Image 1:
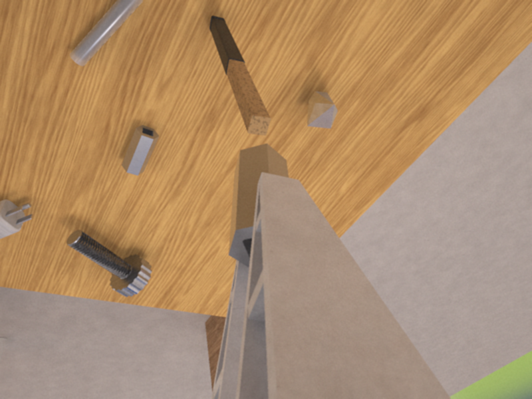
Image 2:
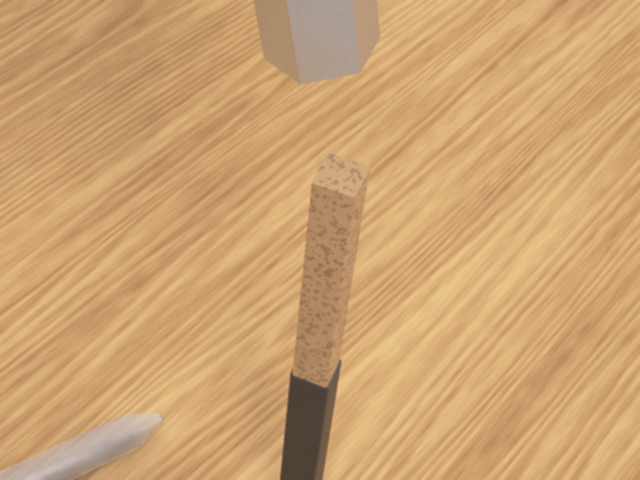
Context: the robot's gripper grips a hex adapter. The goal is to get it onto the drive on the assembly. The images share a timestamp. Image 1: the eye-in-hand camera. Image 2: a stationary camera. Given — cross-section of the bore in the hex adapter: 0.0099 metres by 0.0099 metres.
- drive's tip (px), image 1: (259, 125)
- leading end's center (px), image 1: (260, 165)
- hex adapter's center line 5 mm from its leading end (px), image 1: (260, 172)
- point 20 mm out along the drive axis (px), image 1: (268, 148)
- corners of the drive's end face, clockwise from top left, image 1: (252, 115), (271, 118), (265, 135), (247, 133)
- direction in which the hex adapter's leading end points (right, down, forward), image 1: [-0.03, -0.63, 0.78]
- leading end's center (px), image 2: (322, 49)
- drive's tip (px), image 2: (341, 174)
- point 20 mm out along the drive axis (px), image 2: (350, 103)
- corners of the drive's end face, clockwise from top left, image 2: (328, 152), (370, 167), (354, 197), (310, 182)
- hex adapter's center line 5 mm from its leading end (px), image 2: (319, 26)
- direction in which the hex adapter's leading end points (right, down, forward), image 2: [0.11, 0.69, 0.71]
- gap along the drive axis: 32 mm
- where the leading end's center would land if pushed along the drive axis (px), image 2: (310, 168)
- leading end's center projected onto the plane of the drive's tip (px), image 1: (245, 126)
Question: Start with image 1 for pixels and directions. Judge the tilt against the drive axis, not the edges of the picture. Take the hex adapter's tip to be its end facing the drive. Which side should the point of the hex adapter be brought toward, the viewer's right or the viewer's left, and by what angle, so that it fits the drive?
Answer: The viewer's left, 10°
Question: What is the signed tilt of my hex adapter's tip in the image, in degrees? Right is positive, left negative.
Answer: 10°
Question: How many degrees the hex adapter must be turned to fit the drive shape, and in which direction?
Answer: 31° clockwise
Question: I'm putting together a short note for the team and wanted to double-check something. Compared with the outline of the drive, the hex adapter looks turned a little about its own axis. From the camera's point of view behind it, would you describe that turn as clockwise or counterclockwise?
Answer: Counterclockwise
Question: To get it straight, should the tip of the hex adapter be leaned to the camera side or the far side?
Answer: Lean it 6° to the camera side.
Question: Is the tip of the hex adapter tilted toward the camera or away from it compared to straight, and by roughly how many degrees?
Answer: Away from the camera, 6°
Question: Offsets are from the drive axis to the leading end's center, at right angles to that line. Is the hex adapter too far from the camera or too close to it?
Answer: Too close to the camera, by 2 mm.
